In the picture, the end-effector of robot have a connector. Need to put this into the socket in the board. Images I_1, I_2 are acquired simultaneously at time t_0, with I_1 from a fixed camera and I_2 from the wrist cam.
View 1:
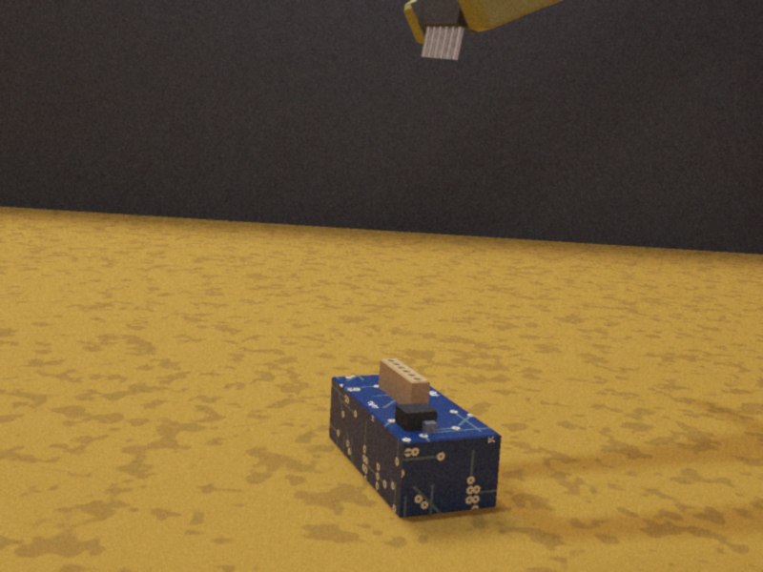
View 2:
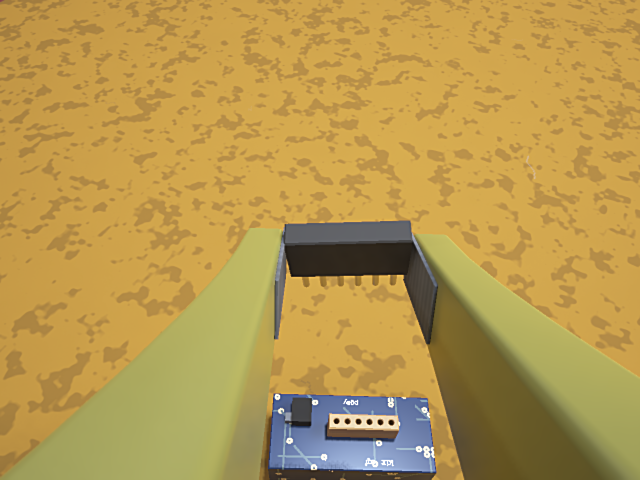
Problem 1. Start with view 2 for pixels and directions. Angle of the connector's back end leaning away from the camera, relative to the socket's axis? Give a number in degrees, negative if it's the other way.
-7

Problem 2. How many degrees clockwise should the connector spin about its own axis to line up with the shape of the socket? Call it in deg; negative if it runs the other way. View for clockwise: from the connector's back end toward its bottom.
0

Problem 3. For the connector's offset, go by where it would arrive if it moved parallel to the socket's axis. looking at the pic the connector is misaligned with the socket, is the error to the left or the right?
to the left

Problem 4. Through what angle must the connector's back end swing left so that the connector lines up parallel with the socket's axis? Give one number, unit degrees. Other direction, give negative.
-4

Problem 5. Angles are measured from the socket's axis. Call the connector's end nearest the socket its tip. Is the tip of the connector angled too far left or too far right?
Too far right
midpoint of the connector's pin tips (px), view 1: (438, 58)
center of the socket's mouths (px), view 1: (404, 369)
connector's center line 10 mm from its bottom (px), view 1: (447, 13)
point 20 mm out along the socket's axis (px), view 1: (408, 292)
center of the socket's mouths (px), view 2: (363, 421)
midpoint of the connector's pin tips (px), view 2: (349, 283)
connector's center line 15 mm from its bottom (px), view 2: (347, 244)
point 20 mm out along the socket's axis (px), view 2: (371, 397)
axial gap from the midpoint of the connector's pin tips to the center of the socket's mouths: 76.9 mm
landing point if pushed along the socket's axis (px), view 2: (329, 417)
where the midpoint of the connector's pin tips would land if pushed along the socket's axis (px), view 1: (417, 381)

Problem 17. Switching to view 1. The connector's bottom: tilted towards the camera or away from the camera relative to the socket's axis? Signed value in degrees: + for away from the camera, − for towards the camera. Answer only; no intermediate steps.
3

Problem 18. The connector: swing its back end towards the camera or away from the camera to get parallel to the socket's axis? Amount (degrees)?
away, 3 deg
